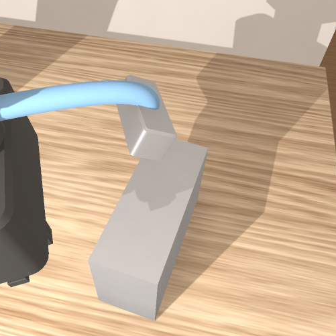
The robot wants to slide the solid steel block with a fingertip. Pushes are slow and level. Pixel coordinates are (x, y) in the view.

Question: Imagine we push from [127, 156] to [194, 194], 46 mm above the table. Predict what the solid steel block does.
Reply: It slides, and turns clockwise by about 40° (seen from above).
